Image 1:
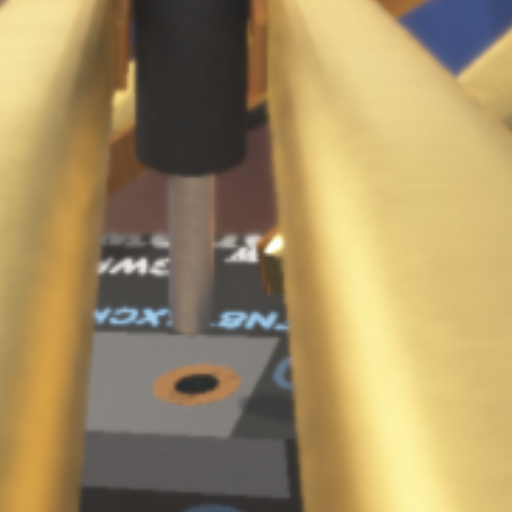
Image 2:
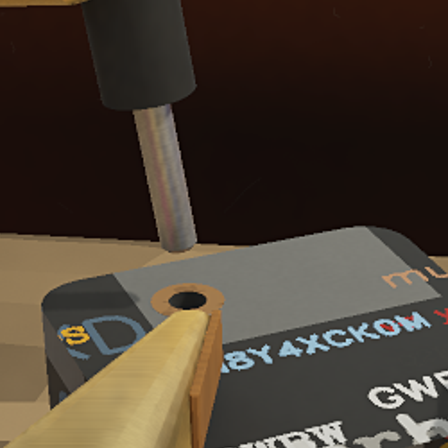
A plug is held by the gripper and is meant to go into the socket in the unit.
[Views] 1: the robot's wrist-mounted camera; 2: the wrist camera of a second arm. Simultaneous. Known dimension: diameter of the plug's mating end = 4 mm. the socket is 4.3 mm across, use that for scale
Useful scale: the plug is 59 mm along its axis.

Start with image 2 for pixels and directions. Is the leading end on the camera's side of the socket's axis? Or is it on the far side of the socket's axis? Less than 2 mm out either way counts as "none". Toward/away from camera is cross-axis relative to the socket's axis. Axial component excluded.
none

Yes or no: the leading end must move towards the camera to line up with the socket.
Yes

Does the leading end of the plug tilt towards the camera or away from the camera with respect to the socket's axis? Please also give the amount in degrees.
Towards, 3°

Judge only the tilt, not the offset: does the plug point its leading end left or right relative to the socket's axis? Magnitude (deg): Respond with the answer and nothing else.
Right, 8°

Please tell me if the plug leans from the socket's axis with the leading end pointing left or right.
Right

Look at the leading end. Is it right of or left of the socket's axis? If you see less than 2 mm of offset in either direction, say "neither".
neither
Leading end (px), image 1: (191,327)
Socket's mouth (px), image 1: (196,384)
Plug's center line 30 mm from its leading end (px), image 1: (191,25)
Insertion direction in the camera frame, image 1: [0.09, 0.97, 0.22]
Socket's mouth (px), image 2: (187,300)
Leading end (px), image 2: (180,248)
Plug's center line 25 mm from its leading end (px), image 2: (136,29)
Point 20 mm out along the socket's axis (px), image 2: (181,134)
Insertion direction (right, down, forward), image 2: [-0.02, 0.87, 0.49]
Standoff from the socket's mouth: 6.2 mm
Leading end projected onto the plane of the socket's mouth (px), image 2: (181,297)
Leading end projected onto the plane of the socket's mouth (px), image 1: (197,389)

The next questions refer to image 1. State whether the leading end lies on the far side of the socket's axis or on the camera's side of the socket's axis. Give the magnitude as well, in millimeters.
Camera's side, 1.1 mm

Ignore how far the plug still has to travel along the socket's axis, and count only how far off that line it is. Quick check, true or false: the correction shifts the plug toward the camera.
False
